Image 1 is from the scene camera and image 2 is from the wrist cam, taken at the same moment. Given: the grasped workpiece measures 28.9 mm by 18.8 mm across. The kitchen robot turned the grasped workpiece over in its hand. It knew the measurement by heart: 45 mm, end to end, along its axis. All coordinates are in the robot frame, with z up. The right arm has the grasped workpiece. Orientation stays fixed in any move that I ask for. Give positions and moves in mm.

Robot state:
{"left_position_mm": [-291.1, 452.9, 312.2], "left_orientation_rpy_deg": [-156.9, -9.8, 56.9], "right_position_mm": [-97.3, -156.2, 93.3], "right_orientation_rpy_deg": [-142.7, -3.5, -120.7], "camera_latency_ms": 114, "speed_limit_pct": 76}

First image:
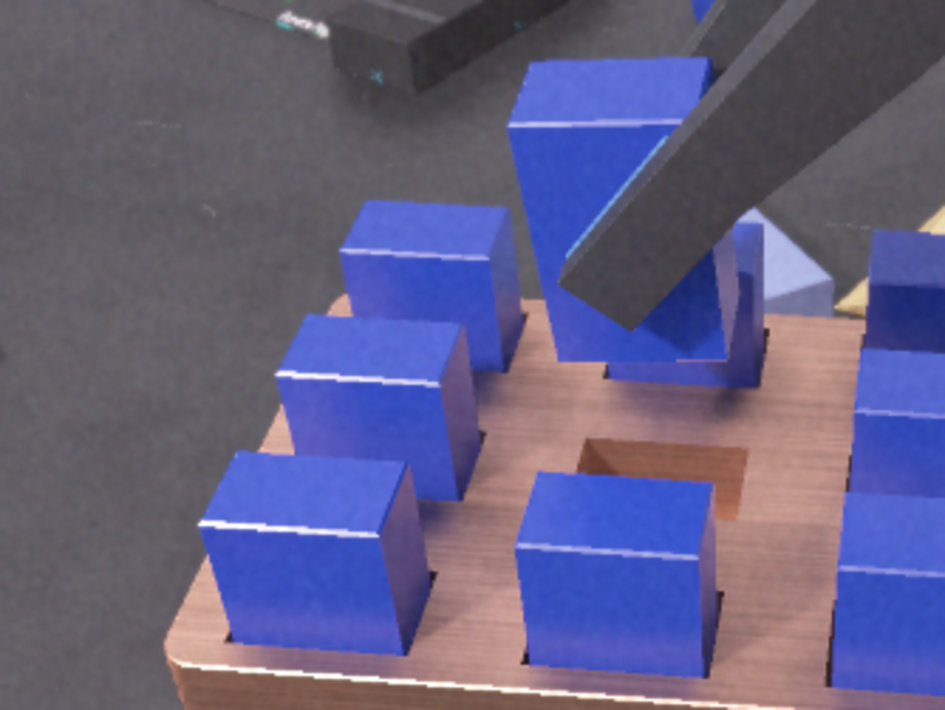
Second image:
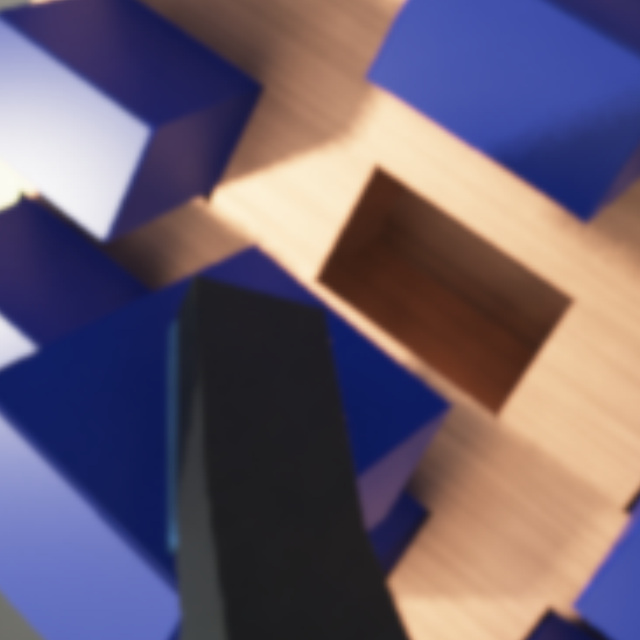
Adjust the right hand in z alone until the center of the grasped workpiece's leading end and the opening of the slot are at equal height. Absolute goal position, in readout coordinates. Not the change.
[-97.3, -156.2, 60.8]

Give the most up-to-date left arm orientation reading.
[-156.9, -9.8, 56.9]

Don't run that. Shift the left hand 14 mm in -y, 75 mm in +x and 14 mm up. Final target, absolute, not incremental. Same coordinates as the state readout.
[-216.1, 438.9, 326.2]
